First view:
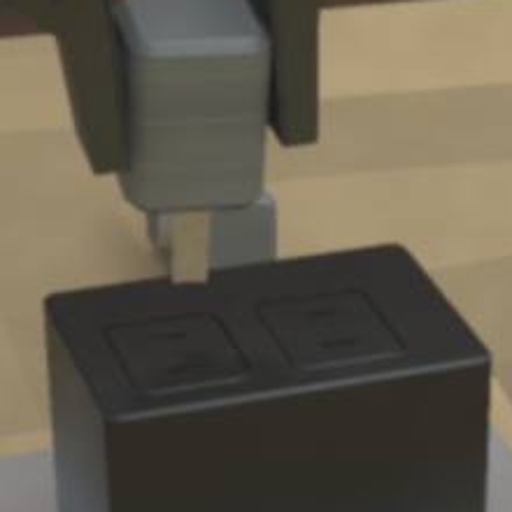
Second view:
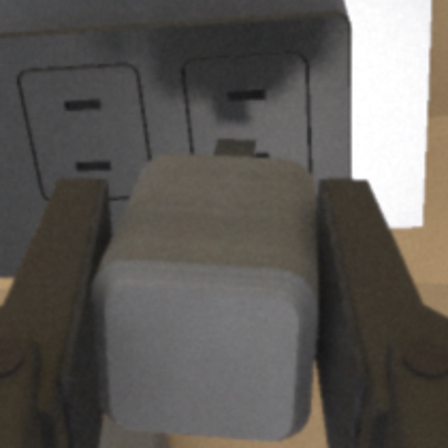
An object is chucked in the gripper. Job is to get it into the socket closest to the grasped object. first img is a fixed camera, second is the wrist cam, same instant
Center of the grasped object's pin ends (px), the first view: x=182, y=264
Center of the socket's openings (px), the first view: x=177, y=352
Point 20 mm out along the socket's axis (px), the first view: x=173, y=255
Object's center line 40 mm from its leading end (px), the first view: x=190, y=64
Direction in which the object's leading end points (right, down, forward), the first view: [-0.08, 0.80, 0.60]
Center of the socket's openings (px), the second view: x=249, y=127
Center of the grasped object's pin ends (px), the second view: x=236, y=178
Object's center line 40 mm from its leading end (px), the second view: x=209, y=317
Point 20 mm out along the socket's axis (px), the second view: x=247, y=180
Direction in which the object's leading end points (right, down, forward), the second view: [0.11, -0.41, 0.90]
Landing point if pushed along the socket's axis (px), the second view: x=239, y=131
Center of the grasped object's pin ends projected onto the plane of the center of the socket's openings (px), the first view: x=185, y=348
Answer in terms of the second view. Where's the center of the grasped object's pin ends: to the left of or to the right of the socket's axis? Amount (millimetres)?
Left, 1.8 mm
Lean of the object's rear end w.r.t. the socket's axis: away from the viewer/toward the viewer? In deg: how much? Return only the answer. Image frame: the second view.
Toward, 4°
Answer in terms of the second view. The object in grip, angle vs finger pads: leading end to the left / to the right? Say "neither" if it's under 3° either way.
Right
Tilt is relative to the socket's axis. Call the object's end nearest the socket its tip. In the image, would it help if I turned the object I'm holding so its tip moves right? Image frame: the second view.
No
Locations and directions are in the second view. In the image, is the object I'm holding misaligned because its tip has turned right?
Yes
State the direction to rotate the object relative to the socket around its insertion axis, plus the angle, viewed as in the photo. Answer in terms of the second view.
counterclockwise, 5°
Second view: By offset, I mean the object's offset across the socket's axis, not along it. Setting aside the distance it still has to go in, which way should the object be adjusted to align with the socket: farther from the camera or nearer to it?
Nearer
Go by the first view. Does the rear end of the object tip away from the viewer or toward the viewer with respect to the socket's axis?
Toward
